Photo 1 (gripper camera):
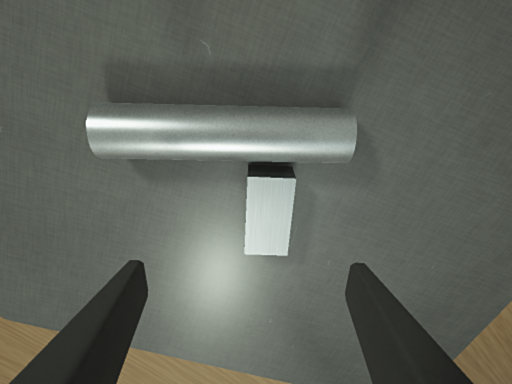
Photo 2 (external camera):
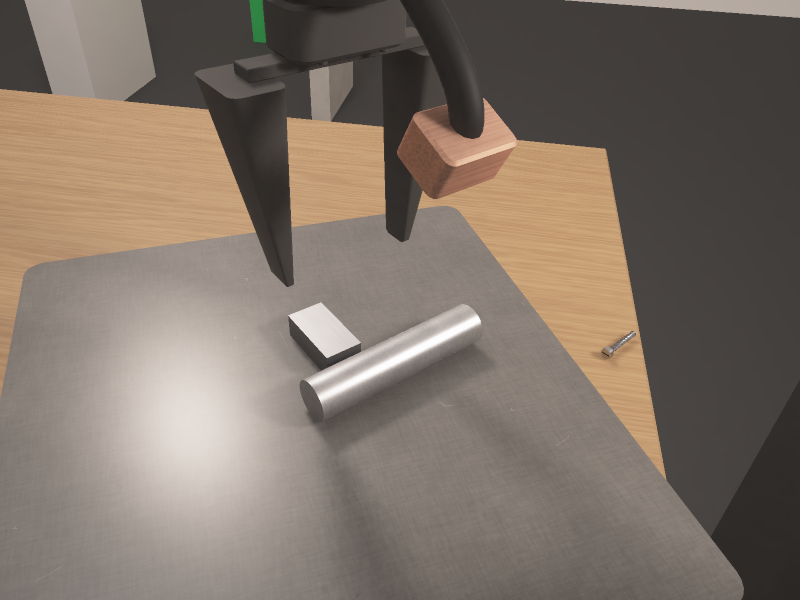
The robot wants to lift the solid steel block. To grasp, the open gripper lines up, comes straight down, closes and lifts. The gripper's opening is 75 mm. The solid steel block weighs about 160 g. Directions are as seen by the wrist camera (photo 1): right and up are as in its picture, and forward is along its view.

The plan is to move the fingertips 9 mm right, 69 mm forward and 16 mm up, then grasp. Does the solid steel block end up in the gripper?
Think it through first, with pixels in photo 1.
Open fingertips: (202, 218) and (329, 220)
Their height above the table: 3 mm
Way in: clear.
The fingers overlap it by 14 mm from their tips.
Width at the pads: 24 mm
Once gripped, the pads press on it head-on.
Weight: about 160 g
Center of mass: (268, 210), 9 mm horizontally from the middle of where it's gripped
The pads can hold that.
Answer: Yes

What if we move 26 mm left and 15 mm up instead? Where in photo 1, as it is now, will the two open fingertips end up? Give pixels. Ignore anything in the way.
(76, 235) and (278, 238)

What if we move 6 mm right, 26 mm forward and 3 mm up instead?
(179, 256) and (344, 258)
